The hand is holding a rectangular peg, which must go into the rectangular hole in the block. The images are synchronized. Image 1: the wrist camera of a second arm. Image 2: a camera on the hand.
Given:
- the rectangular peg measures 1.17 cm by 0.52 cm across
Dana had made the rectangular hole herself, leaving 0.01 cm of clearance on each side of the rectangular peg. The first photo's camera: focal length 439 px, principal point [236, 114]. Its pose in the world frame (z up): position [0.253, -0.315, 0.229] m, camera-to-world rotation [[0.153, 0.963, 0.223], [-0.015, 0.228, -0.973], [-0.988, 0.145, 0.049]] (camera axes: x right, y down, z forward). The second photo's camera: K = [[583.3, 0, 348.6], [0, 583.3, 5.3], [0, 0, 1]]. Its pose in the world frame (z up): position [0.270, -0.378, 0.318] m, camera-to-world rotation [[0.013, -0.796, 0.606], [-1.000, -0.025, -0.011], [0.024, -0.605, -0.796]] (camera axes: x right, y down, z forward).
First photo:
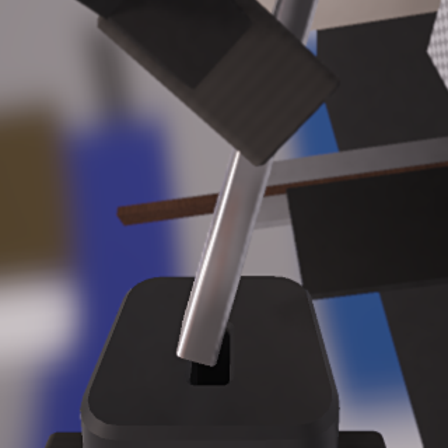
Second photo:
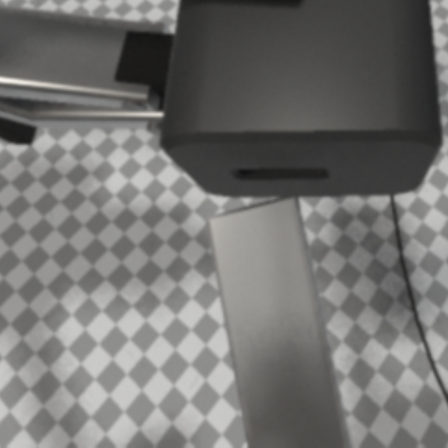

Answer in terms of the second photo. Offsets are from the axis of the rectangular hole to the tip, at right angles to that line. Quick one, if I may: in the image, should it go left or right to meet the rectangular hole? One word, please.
right

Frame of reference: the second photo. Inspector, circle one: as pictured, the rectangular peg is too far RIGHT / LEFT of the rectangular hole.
Left

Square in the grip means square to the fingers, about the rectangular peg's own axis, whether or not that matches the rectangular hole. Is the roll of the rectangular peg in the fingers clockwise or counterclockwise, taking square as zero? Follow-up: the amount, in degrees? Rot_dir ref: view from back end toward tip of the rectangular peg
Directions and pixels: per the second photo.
clockwise, 2 degrees

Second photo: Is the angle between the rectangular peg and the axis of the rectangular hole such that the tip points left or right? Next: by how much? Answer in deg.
left, 15 degrees

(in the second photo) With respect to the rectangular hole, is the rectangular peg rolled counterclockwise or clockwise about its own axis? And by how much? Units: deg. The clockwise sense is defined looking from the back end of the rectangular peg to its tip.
0 degrees

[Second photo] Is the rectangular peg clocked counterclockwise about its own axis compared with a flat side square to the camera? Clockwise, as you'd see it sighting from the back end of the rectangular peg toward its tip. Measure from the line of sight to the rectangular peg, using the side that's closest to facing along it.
yes

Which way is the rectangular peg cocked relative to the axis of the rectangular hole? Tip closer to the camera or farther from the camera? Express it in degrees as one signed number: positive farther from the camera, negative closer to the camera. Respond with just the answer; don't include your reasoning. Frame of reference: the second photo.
-15

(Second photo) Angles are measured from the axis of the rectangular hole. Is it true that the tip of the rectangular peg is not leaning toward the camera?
No

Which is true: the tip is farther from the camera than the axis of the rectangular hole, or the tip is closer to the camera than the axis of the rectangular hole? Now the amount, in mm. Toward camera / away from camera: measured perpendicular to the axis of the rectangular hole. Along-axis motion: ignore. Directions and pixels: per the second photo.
closer, 1.1 mm

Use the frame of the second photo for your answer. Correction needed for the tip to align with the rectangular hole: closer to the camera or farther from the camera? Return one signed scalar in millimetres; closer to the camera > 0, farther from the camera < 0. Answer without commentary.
-1.1
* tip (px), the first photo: [198, 339]
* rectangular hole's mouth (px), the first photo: [211, 350]
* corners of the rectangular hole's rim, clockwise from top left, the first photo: [196, 323], [230, 323], [229, 382], [188, 382]
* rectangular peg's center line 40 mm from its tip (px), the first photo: [277, 62]
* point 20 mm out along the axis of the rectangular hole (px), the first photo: [209, 223]
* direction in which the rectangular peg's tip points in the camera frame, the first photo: [-0.28, 0.96, -0.04]
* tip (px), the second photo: [252, 206]
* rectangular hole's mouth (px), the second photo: [281, 174]
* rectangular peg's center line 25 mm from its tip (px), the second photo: [295, 418]
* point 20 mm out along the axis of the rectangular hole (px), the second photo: [274, 345]
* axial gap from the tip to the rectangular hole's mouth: 4.4 mm
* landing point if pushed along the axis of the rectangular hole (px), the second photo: [255, 171]
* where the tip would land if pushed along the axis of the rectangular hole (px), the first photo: [199, 367]
